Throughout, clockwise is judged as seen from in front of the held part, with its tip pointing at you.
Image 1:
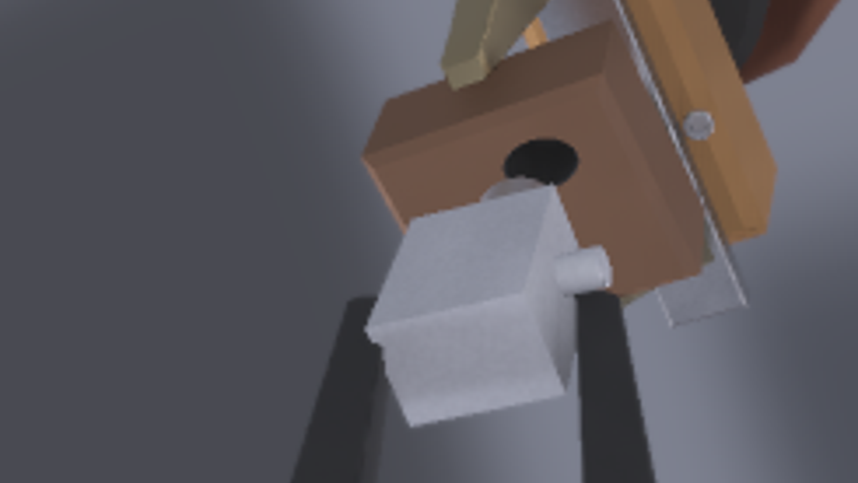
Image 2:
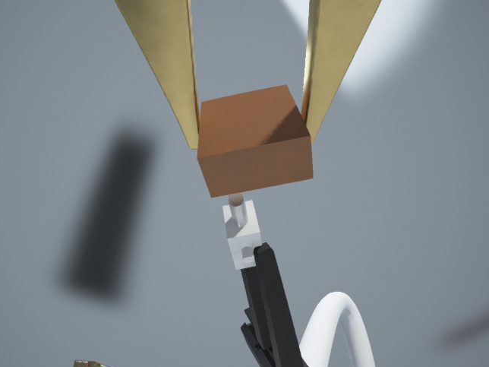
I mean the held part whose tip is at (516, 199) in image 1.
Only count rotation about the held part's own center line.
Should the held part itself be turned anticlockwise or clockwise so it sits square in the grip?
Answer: anticlockwise

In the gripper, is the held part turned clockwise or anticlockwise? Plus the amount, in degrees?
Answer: 18° clockwise

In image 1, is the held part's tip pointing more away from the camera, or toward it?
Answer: away
